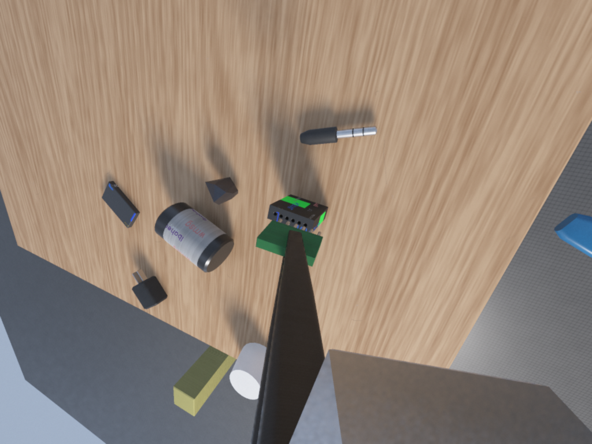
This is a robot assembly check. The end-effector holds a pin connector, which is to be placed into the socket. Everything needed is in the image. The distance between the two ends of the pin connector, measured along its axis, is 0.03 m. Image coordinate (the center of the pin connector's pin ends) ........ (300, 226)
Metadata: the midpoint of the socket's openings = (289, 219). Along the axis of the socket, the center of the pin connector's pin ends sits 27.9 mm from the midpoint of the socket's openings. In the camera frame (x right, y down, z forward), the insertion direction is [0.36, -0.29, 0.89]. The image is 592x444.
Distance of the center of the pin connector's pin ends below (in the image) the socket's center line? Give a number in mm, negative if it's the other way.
-5.9

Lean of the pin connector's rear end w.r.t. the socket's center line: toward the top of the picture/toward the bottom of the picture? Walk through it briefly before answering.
Leading end at (300, 226)
20 mm back along its center line: (290, 242)
If it were straight, that would be at (287, 237)
The difference has a component of 4.6 px toward the bottom of the picture
At about 1.7 px/mm, that's 4.6 / 1.7 = 2.7 mm
Its rear end leans asin(2.7 / 20) = 8° that way, so its leading end points toward the top of the picture
=> down

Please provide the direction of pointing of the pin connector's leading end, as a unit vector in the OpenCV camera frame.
[0.28, -0.42, 0.86]

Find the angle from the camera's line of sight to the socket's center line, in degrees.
29

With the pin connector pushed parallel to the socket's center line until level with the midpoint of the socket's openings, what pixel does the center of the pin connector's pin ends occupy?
(313, 214)

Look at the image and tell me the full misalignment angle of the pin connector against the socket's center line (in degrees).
9

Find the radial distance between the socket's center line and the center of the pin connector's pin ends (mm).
19.5
